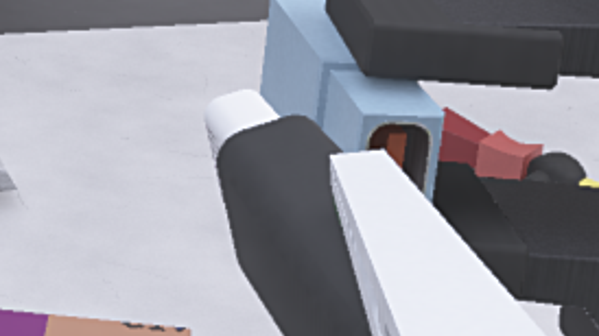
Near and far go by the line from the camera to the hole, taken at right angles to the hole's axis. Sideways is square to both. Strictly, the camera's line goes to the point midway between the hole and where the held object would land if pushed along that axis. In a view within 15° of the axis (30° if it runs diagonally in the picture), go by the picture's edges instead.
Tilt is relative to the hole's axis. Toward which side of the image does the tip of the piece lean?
Left
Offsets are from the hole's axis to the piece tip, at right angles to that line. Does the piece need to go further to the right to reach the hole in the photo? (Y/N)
Y
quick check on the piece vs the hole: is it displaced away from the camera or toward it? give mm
toward the camera, 14.4 mm
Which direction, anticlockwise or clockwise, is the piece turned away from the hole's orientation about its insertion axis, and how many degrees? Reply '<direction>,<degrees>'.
anticlockwise,17
